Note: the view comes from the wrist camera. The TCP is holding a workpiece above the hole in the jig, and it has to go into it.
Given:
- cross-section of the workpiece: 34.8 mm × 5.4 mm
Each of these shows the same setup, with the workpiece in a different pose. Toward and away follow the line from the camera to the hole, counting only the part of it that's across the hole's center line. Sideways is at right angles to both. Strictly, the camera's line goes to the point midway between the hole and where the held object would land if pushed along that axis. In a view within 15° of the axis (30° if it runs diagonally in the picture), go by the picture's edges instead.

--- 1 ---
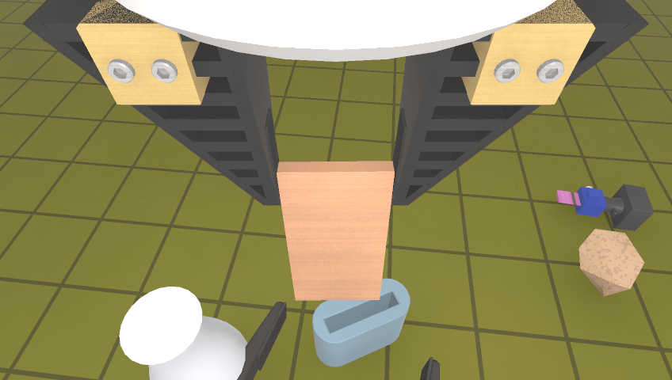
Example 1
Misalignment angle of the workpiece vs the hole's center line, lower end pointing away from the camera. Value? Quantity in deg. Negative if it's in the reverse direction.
-8
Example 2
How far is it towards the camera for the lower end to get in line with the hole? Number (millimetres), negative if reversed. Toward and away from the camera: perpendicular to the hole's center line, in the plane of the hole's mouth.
-5.4
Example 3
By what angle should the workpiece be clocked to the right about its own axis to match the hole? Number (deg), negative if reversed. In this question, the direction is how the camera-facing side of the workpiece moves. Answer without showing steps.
+23
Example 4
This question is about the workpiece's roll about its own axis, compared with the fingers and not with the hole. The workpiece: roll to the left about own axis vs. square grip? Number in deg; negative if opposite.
0
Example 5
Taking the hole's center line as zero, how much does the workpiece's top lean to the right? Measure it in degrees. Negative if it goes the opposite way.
-1
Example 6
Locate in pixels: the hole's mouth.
(362, 310)
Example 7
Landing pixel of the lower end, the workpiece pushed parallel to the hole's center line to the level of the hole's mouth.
(337, 319)
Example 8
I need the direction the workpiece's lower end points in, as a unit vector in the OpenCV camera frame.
[0.01, 0.73, 0.68]

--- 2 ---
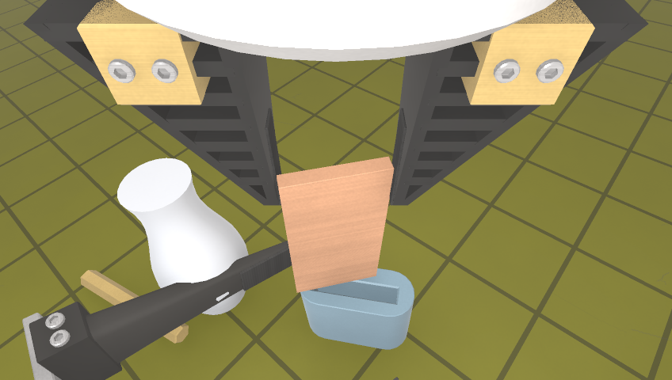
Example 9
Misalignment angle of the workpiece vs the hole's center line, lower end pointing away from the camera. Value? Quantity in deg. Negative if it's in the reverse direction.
+2
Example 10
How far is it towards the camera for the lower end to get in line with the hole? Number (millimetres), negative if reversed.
+4.7
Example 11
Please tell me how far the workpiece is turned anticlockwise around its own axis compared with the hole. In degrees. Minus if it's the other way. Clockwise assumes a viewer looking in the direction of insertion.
+25
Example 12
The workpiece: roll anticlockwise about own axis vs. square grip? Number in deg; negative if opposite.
+13
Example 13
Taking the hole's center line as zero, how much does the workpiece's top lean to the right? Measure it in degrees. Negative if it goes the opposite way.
+3
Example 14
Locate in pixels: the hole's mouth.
(354, 288)
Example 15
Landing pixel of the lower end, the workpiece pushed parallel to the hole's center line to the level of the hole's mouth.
(335, 280)
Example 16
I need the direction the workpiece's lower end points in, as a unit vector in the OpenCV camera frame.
[0.00, 0.63, 0.78]

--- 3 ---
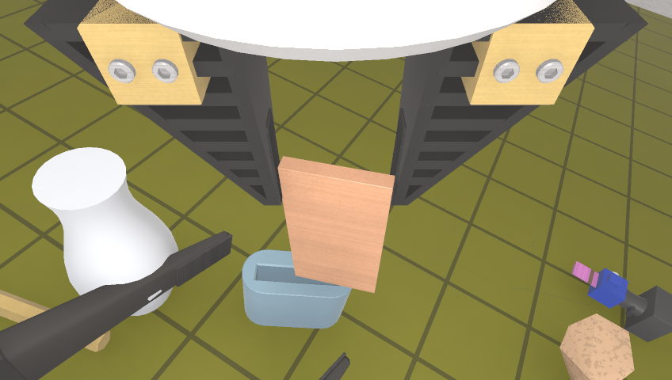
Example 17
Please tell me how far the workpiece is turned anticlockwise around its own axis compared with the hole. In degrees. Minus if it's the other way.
-14
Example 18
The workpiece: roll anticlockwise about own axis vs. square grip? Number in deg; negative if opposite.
-14
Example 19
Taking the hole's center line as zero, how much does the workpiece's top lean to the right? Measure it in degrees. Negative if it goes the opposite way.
-9
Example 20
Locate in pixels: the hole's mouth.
(298, 274)
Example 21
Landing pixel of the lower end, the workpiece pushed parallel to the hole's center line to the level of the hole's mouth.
(334, 283)
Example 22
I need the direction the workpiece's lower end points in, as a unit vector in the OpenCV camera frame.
[0.00, 0.63, 0.78]

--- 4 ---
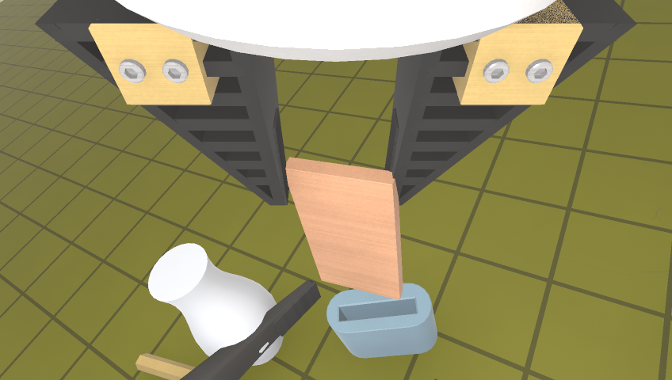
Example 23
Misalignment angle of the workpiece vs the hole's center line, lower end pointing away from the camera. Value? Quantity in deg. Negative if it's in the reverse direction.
0
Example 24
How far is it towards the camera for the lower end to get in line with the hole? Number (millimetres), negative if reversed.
+2.0
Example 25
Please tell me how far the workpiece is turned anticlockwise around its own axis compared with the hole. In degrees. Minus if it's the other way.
-19
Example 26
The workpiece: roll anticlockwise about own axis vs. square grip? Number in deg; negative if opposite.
-20
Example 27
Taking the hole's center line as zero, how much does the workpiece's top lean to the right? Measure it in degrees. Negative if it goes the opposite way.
+7
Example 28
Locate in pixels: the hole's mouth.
(376, 309)
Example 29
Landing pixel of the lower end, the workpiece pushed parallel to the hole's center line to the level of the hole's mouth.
(372, 306)
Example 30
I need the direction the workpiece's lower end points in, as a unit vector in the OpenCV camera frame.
[0.15, 0.67, 0.73]
